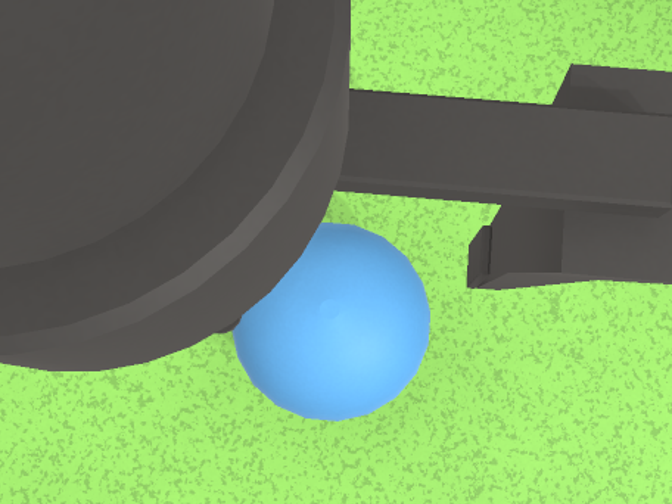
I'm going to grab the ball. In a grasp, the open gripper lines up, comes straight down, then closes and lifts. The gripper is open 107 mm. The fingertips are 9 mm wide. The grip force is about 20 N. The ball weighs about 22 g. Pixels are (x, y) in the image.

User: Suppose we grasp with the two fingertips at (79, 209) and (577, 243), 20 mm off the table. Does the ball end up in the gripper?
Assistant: No.
